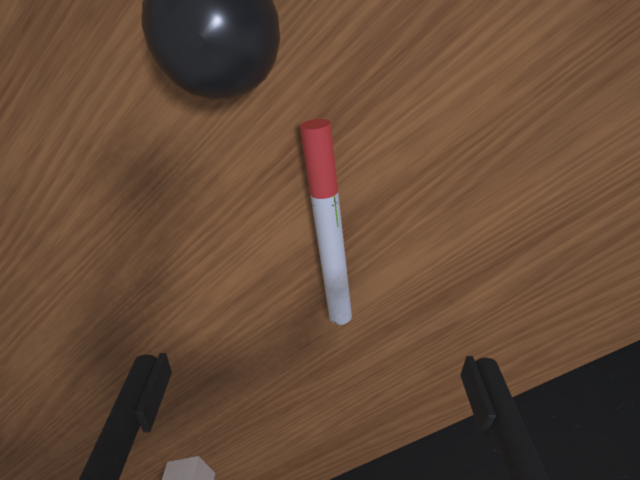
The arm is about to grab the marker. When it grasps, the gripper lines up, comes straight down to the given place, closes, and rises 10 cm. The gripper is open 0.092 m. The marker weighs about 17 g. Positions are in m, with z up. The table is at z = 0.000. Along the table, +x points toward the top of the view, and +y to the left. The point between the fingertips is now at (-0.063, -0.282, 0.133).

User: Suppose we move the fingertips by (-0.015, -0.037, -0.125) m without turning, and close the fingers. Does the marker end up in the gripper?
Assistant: Yes
